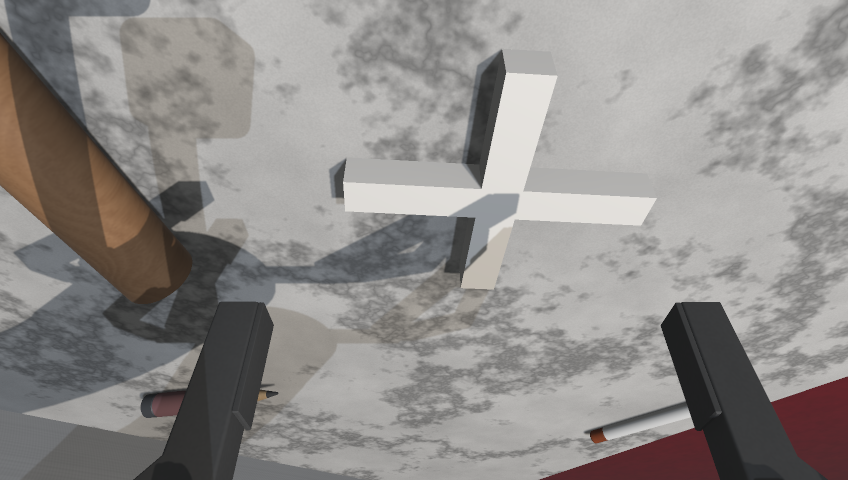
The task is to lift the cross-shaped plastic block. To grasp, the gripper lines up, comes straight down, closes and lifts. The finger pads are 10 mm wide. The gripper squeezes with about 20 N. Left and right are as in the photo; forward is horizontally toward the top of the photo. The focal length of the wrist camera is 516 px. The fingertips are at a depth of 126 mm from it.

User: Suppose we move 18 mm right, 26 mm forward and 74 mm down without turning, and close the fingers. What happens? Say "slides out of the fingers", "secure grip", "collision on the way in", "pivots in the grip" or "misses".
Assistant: secure grip

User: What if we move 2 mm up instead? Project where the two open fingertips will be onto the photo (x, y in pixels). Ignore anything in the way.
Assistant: [268, 319] and [669, 320]

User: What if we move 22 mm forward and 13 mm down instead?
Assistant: [258, 212] and [685, 211]

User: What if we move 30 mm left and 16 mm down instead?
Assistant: [170, 259] and [536, 259]

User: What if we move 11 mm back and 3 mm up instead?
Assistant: [277, 347] and [656, 347]

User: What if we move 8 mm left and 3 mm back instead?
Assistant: [239, 319] and [629, 320]

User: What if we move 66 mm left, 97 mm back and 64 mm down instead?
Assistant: [203, 305] and [410, 305]

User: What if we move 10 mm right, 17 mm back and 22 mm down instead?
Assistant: [329, 281] and [656, 281]
